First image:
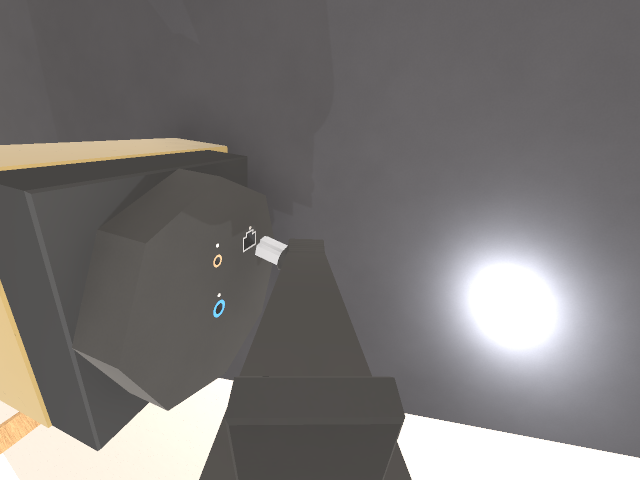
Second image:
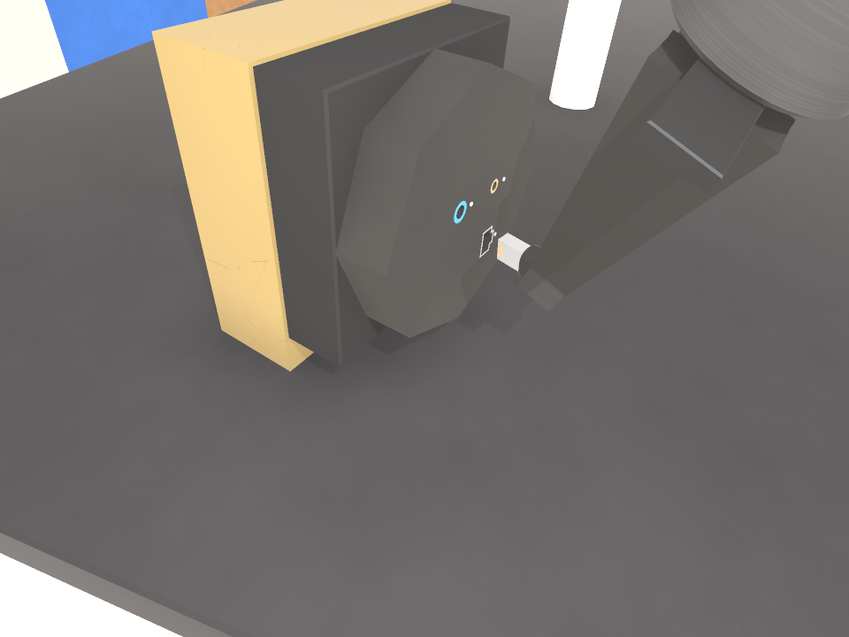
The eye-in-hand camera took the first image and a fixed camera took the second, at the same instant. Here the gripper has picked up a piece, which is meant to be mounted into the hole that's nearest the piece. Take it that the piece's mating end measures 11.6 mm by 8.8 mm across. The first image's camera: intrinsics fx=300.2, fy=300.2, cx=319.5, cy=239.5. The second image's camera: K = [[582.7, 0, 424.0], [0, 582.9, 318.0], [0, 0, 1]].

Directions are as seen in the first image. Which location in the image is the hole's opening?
(249, 241)
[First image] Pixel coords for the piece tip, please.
(261, 245)
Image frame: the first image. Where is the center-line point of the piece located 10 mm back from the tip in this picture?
(276, 252)
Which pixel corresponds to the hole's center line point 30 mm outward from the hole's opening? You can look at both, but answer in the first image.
(296, 253)
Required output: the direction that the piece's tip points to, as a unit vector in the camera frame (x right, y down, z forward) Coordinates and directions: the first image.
[-0.90, -0.40, 0.19]
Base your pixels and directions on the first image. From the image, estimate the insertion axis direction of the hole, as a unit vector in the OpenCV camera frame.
[-0.93, -0.22, 0.28]
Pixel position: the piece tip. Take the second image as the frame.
(501, 245)
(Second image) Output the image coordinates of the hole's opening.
(486, 241)
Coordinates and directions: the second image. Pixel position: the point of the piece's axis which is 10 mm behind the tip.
(518, 255)
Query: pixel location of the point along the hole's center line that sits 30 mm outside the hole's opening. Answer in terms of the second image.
(543, 265)
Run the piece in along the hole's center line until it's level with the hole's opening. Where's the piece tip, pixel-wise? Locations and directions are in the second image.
(486, 239)
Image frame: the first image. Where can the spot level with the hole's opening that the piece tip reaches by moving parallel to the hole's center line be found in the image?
(248, 242)
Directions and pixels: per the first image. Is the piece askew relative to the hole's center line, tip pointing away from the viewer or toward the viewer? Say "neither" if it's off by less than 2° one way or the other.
Toward
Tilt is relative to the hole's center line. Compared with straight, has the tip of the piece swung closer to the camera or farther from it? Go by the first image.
closer
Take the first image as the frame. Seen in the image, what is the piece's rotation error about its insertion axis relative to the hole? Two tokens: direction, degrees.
anticlockwise 8
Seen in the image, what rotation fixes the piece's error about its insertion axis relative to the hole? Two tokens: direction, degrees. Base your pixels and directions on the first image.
clockwise 8
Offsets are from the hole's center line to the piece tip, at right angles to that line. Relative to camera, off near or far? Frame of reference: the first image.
Near
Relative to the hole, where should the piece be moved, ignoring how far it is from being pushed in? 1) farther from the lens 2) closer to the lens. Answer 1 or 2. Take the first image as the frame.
1
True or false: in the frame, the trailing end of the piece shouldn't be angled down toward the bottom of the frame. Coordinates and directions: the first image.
True
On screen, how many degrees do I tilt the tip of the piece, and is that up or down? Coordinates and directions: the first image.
10°, down
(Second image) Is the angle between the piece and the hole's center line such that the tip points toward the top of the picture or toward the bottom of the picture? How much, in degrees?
7° up
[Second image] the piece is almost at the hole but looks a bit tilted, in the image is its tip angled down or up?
its tip is angled up.
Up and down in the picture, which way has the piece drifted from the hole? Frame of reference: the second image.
Up
